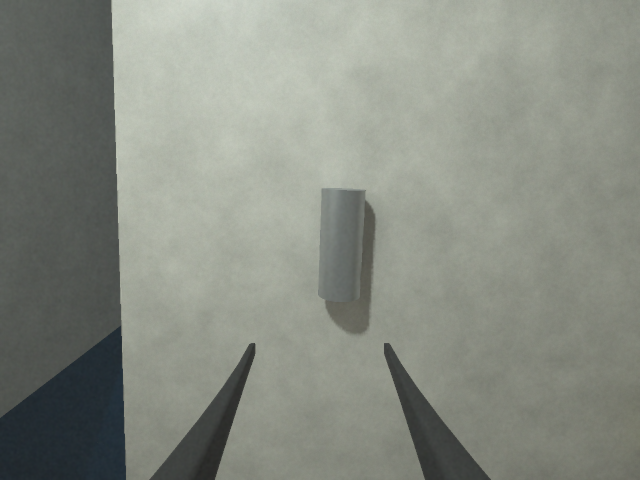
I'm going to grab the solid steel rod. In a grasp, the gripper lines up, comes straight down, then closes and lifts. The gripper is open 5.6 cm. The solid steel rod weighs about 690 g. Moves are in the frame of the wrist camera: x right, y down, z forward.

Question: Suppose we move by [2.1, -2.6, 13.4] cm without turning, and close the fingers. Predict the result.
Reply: It slips out of the fingers as they lift.

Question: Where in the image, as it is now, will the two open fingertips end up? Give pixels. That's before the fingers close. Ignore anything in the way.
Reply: [310, 265] and [379, 265]

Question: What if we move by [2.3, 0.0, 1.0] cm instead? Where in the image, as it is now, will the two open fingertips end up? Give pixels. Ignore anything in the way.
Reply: [309, 341] and [429, 341]

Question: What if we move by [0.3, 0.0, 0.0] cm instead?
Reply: [261, 348] and [390, 347]

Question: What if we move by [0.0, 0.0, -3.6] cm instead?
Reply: [236, 380] and [402, 380]

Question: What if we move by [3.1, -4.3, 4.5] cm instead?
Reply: [325, 246] and [425, 246]

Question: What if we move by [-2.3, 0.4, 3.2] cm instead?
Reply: [222, 337] and [329, 336]

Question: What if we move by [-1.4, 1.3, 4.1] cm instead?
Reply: [244, 350] and [345, 349]

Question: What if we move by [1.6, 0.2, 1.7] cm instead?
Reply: [294, 340] and [410, 340]

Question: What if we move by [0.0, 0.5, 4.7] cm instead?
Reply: [269, 332] and [368, 332]
